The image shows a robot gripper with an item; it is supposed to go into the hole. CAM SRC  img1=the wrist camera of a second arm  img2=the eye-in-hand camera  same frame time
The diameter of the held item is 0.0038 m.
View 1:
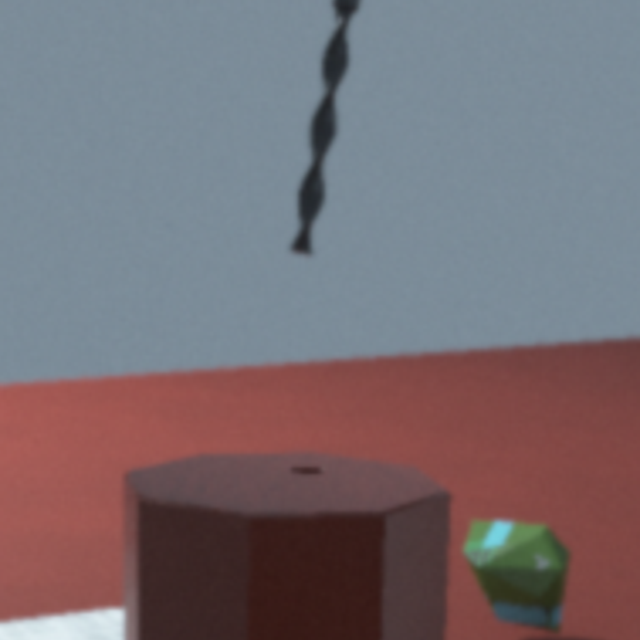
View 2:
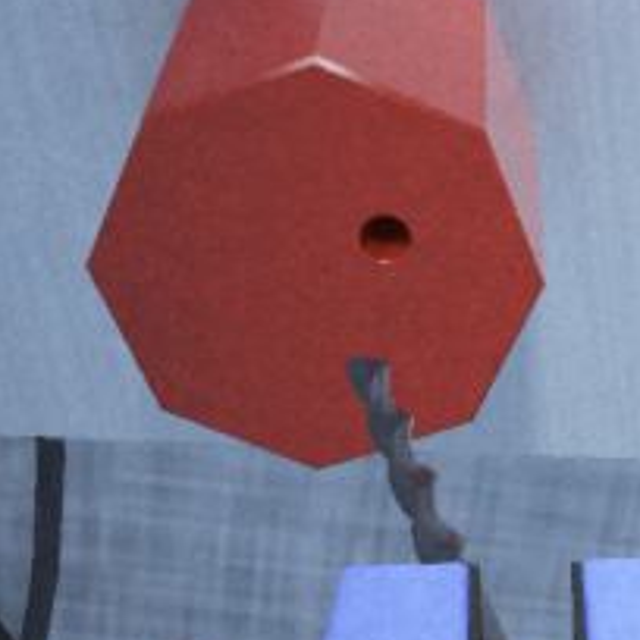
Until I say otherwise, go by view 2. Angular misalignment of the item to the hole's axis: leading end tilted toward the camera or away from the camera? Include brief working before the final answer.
Leading end at (367, 365)
30 mm back along its center line: (441, 546)
If it were straight, that would be at (346, 569)
The difference has a component of 25.6 px toward the camera
At about 11.46 px/mm, that's 25.6 / 11.46 = 2.2 mm
Its rear end leans asin(2.2 / 30) = 4° that way, so its leading end points away from the camera
So: away
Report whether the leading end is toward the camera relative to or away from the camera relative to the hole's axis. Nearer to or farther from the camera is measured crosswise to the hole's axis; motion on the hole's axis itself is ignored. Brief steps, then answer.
View 2: leading end at (367, 365), hole at (385, 239)
View 1: leading end at (301, 253), hole at (307, 470)
Let g be the gap along the axis, d the offset away from view 2's camera, and s the offset to the right in view 2
s ≈ -0.4 mm
In view 2 it looks 10.7 mm out along the axis: 0.43 g + 0.9 d = 10.7
In view 1 it looks 30.2 mm out along the axis: 0.98 g - 0.16 d + 0.09 s = 30.2
Solving: g = 30.4 mm, d = -2.6 mm
So: toward
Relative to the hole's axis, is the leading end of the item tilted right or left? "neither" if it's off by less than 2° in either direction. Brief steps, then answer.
Leading end at (367, 365)
30 mm back along its center line: (441, 546)
If it were straight, that would be at (346, 569)
The difference has a component of 91.8 px right
At about 13.97 px/mm, that's 91.8 / 13.97 = 6.6 mm
Its rear end leans asin(6.6 / 30) = 13° that way, so its leading end points left
So: left
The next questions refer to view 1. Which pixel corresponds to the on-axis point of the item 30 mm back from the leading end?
(339, 42)
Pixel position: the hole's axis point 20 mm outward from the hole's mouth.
(311, 329)
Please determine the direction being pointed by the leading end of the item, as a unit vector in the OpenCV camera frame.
[-0.18, 0.98, -0.01]
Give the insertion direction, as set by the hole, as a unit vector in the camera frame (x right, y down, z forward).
[-0.03, 0.98, 0.17]
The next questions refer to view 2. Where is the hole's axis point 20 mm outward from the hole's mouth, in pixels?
(375, 335)
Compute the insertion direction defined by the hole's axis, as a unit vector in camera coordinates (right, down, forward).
[-0.02, -0.56, 0.83]
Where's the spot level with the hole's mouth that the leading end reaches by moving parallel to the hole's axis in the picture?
(383, 213)
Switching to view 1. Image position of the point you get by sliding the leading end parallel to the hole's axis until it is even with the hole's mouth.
(296, 467)
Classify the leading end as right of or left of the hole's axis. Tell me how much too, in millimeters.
left, 1.7 mm
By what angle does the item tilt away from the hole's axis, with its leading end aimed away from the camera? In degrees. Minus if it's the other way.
-10
